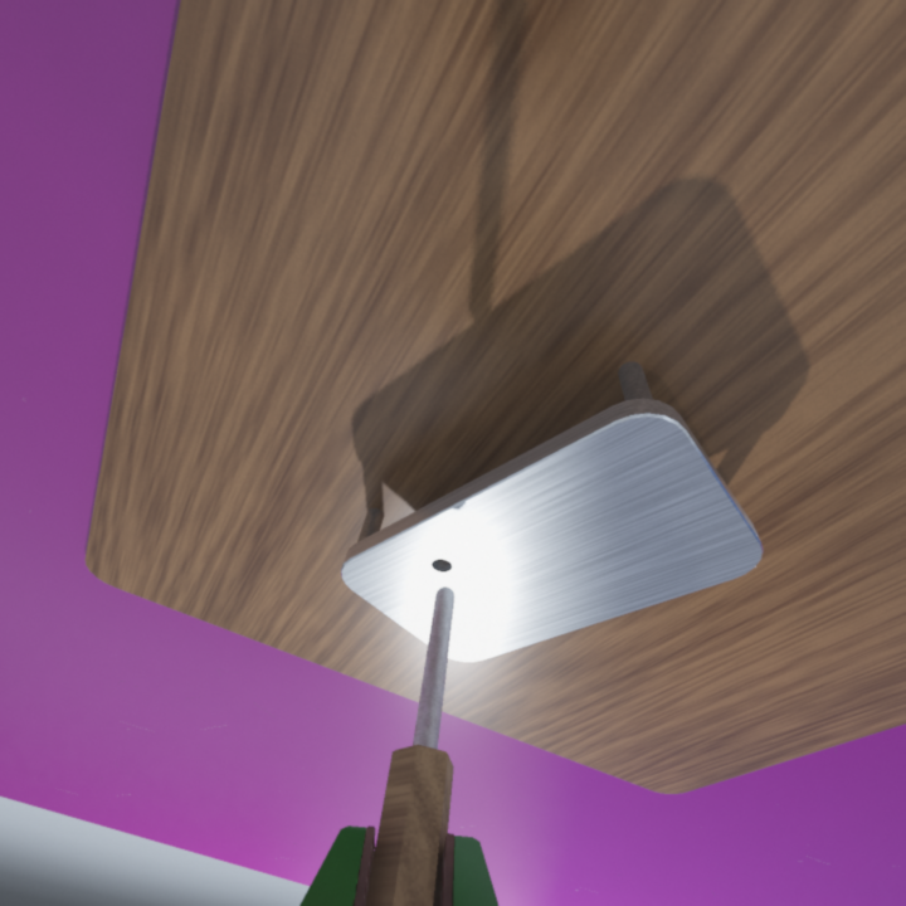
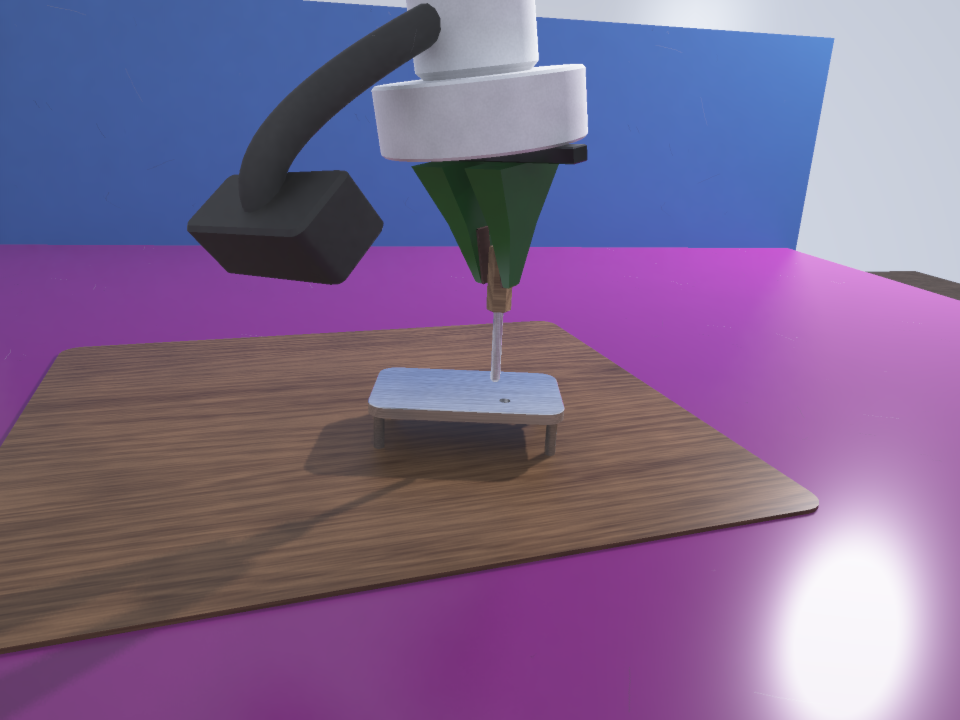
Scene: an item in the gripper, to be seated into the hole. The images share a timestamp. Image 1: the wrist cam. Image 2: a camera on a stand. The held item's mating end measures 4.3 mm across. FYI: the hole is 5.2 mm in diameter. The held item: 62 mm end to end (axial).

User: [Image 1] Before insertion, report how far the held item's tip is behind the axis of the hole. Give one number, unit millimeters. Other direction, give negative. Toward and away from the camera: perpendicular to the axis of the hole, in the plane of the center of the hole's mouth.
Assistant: -5
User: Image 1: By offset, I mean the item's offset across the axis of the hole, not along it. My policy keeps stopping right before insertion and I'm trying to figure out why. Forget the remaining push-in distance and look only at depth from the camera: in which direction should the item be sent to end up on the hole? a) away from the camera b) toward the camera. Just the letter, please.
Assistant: a
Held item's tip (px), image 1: (446,588)
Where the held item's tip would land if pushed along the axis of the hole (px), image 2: (493,402)
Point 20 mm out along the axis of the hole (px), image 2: (507,359)
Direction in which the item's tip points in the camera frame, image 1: [0.10, -0.64, 0.76]
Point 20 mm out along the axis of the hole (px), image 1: (429,641)
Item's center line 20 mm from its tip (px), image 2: (497,339)
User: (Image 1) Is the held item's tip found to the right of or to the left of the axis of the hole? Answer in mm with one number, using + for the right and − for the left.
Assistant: +2
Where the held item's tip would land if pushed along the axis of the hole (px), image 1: (451,552)
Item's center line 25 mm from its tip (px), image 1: (430,704)
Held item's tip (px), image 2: (495,381)
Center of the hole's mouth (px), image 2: (504,400)
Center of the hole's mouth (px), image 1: (441,565)
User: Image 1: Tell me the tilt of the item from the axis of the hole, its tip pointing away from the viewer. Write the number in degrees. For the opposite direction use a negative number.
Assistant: 0
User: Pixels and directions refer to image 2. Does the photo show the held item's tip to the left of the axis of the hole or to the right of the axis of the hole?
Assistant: Left
